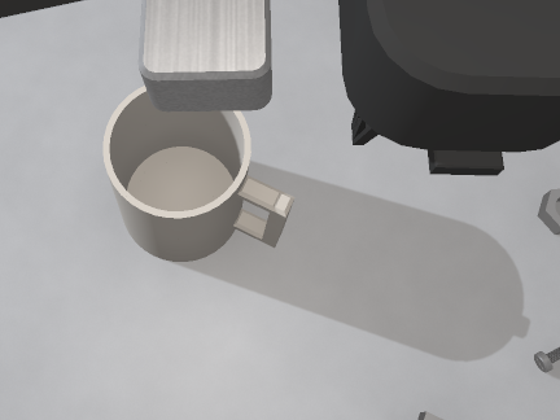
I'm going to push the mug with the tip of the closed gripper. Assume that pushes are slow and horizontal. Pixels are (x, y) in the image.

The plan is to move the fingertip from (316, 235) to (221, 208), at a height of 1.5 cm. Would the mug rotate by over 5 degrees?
No
